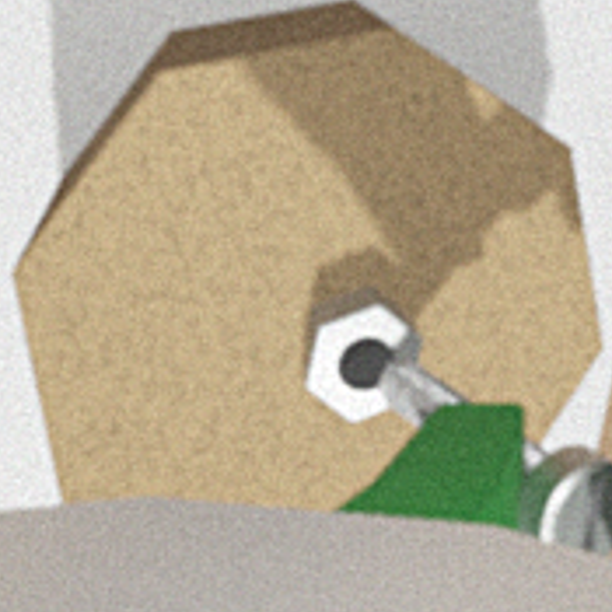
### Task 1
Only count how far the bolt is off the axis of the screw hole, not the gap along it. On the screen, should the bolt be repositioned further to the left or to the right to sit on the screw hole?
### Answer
It should be repositioned further to the left.
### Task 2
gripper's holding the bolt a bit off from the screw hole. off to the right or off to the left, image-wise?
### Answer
to the right
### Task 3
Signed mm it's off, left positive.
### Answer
-3.0 mm
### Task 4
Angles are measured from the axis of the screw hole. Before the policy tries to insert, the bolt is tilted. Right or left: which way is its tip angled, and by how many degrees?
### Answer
Left, 18 degrees
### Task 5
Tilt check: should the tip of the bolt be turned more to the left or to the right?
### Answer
right
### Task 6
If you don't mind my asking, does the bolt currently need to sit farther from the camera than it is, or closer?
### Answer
closer
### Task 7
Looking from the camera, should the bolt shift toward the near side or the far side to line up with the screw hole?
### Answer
Near side
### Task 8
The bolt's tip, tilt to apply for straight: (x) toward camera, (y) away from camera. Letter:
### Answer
y
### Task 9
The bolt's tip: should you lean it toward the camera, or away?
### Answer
away
